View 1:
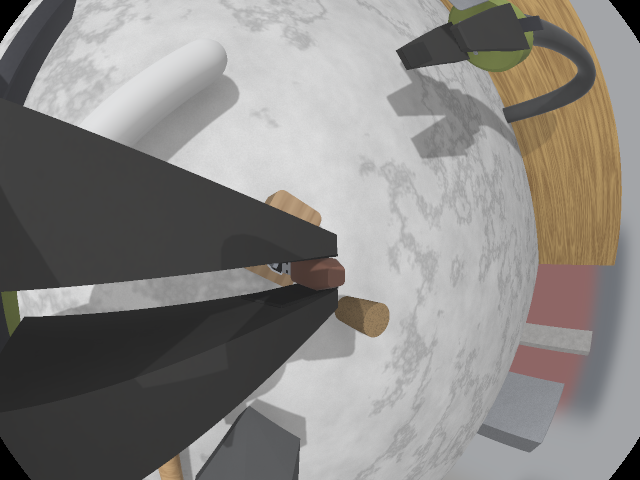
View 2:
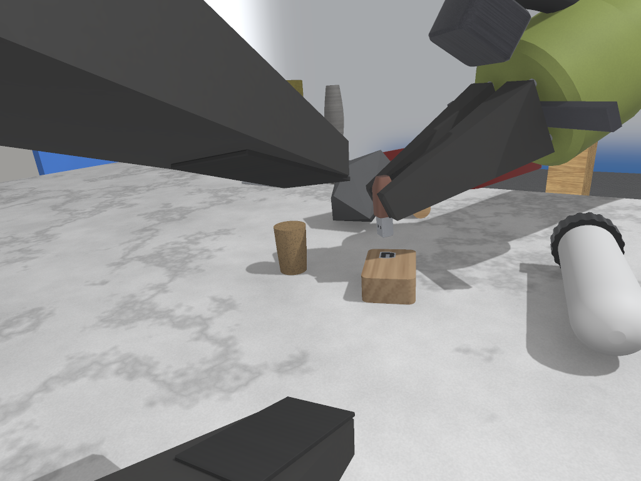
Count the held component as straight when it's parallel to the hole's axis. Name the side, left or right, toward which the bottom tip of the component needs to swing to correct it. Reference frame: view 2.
left

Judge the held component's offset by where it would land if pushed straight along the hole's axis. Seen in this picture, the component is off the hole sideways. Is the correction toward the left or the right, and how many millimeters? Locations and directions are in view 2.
Toward the right, 1.0 mm

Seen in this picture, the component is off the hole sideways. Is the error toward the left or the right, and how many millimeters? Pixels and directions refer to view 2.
Toward the left, 1.0 mm

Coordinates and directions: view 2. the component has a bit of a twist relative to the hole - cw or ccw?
ccw

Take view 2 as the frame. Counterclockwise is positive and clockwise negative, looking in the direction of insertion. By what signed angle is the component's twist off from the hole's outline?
+28°

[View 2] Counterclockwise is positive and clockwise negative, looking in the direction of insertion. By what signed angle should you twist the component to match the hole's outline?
-28°
